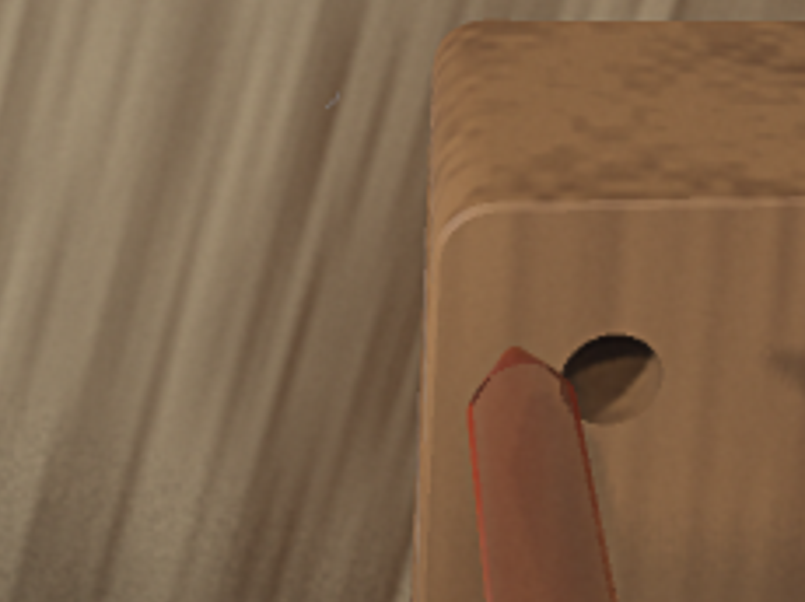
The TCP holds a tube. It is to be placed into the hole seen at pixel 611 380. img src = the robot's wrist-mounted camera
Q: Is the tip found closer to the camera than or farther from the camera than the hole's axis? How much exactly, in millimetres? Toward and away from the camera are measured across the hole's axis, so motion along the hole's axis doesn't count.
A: 14.7 mm closer

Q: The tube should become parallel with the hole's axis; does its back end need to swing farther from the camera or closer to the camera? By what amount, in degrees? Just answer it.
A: 0°

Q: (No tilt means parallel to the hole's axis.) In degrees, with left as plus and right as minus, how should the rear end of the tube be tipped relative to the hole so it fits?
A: +3°

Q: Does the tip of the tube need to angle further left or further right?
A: Further right

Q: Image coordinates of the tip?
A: [514, 358]

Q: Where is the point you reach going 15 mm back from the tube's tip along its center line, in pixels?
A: [532, 474]

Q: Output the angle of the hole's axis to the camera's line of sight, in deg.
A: 33

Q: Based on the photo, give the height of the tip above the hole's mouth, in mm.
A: 17.1

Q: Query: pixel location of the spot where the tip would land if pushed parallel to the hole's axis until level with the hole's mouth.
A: [506, 248]

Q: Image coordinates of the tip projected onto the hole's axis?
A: [629, 499]
